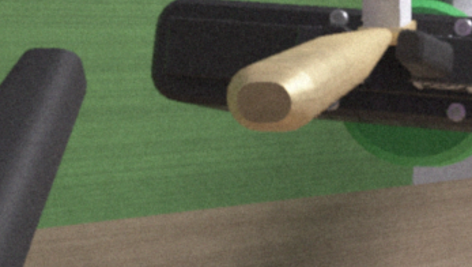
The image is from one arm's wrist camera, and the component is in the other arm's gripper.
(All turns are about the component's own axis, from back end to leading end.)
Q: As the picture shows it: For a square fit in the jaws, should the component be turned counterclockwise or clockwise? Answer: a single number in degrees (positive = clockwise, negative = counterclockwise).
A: 5
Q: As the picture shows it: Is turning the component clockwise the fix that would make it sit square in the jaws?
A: yes
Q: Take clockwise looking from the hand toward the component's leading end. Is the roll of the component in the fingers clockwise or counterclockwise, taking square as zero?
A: clockwise
